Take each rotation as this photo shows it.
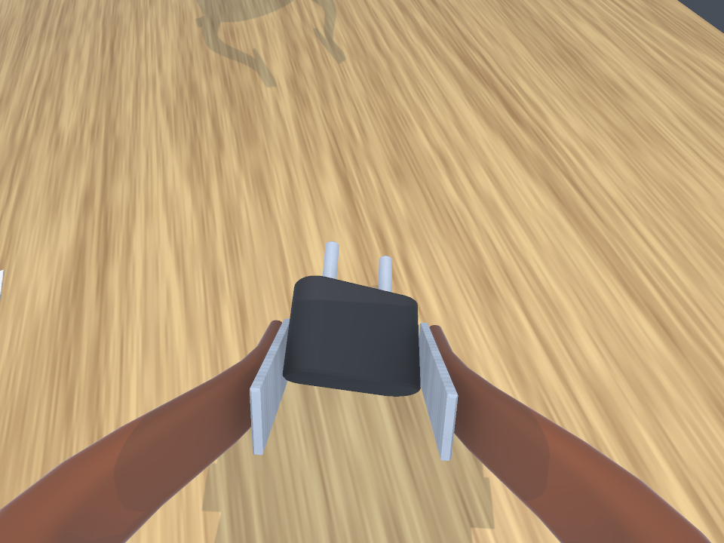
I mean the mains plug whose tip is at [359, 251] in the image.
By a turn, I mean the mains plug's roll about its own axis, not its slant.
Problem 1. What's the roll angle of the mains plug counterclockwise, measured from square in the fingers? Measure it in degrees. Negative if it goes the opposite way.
-22
